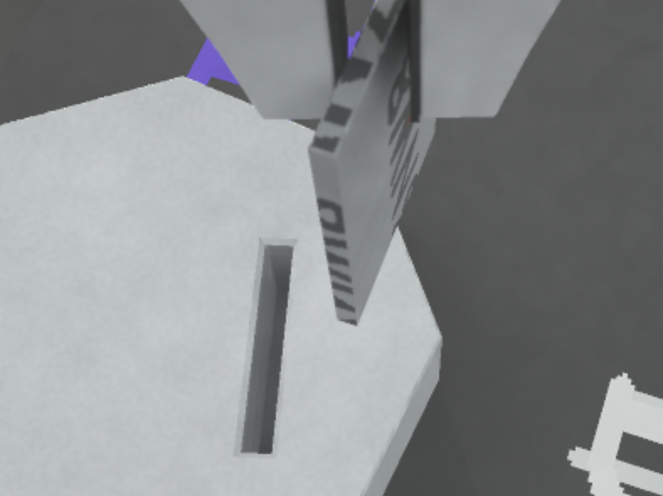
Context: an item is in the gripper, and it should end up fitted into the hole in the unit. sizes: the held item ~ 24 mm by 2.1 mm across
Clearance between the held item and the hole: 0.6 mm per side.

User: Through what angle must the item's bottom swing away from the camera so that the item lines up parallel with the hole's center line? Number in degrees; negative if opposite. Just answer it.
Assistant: 0
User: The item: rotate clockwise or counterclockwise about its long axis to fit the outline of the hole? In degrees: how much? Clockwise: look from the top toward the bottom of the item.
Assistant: Counterclockwise, 16°
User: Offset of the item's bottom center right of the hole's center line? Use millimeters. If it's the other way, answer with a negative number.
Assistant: +15.1
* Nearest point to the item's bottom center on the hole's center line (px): (248, 290)
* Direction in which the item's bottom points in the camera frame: [-0.06, 0.39, 0.92]
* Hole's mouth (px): (267, 343)
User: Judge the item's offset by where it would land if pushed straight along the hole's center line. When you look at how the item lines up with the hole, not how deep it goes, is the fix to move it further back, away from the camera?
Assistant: No
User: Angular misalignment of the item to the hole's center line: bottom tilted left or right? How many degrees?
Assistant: 0°
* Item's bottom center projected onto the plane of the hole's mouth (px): (390, 281)
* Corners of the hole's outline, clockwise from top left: (264, 242), (293, 243), (271, 452), (239, 451)
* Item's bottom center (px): (388, 222)
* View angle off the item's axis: 28°
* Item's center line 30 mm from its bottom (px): (380, 39)
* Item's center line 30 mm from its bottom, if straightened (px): (380, 39)
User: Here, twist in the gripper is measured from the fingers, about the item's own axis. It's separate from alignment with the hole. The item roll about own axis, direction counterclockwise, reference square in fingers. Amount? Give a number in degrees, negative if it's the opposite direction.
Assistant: -21
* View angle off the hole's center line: 22°
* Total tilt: 0°
